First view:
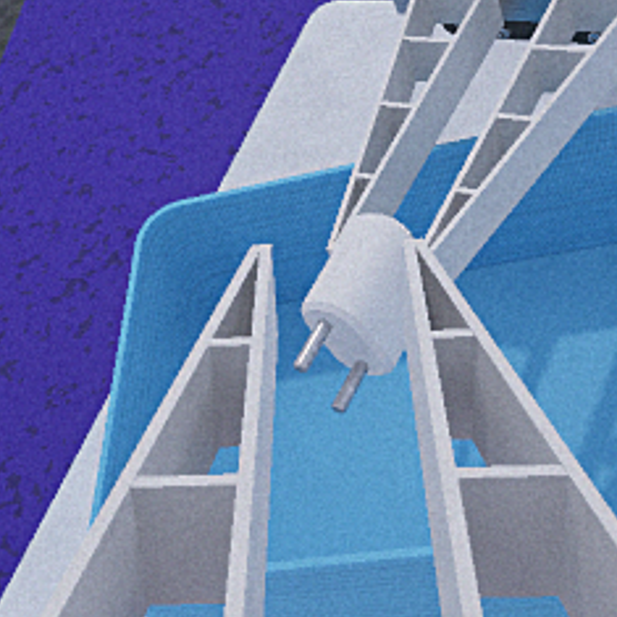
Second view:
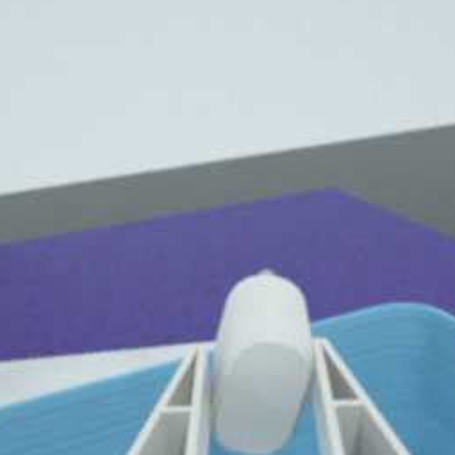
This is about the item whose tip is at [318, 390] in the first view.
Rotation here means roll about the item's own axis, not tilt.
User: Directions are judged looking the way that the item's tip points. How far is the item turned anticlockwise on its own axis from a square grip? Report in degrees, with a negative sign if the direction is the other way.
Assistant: -17
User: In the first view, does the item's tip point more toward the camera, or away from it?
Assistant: Toward
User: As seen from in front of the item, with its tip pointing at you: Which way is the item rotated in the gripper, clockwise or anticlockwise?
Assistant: Anticlockwise
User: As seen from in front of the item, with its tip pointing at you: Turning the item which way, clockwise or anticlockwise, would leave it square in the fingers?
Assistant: Clockwise
